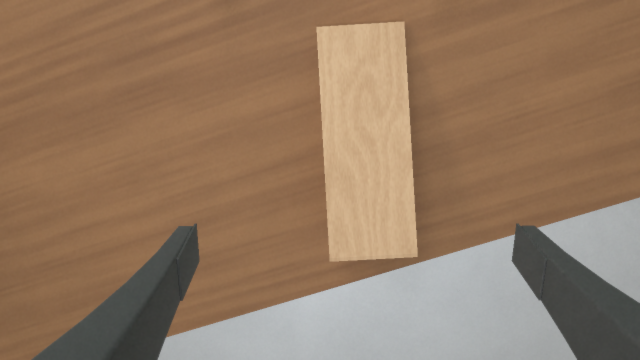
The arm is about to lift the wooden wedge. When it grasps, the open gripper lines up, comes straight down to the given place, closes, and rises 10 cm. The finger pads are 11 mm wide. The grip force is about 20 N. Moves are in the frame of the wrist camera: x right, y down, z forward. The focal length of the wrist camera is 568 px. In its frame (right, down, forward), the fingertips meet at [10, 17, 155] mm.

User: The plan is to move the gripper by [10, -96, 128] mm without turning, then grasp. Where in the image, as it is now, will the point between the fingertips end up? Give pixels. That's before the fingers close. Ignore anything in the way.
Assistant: [359, 21]

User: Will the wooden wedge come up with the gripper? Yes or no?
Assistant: No
